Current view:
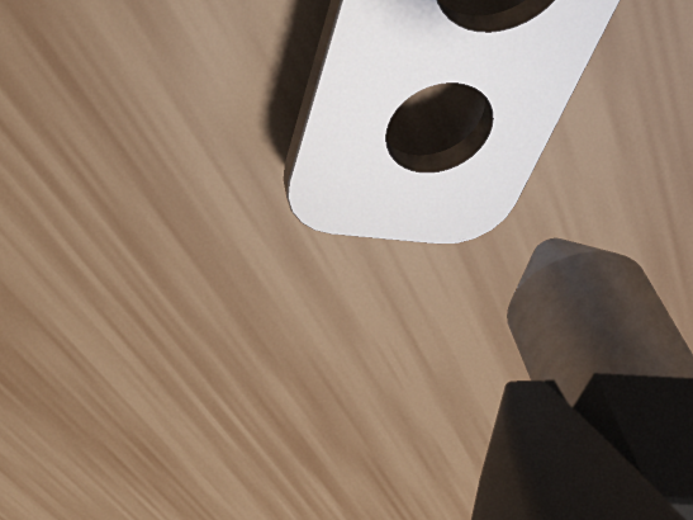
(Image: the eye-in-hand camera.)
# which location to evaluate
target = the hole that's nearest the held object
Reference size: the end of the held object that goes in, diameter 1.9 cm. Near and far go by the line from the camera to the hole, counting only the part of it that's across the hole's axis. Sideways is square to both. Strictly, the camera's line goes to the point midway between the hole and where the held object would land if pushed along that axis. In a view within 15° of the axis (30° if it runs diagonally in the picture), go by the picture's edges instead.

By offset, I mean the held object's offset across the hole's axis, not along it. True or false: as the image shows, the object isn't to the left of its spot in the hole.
True
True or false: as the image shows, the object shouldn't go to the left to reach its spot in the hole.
False
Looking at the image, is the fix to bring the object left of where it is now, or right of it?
The fix is to bring it left.
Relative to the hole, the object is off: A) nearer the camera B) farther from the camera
A
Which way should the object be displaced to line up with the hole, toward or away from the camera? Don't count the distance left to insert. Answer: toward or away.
away
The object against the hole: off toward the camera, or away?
toward the camera
